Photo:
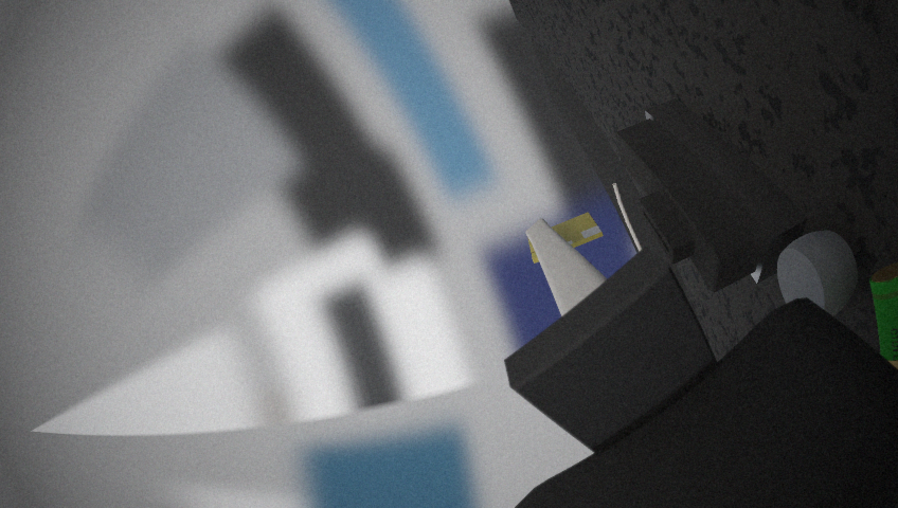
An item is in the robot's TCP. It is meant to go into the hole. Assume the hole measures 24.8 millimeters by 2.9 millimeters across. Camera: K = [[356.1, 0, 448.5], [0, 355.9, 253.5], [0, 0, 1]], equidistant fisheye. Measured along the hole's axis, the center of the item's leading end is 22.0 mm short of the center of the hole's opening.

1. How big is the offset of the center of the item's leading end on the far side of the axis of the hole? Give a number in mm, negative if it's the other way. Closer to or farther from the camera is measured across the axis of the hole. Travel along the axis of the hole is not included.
10.9
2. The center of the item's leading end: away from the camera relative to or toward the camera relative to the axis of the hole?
away
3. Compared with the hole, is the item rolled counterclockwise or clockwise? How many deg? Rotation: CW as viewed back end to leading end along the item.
21 deg counterclockwise
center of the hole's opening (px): x=655, y=230
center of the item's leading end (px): x=595, y=223
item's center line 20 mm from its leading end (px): x=555, y=239
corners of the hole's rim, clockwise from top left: x=642, y=209, x=668, y=248, x=668, y=253, x=643, y=213
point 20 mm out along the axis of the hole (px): x=613, y=248
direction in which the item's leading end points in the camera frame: [0.88, -0.36, -0.29]
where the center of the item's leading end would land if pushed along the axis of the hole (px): x=638, y=204
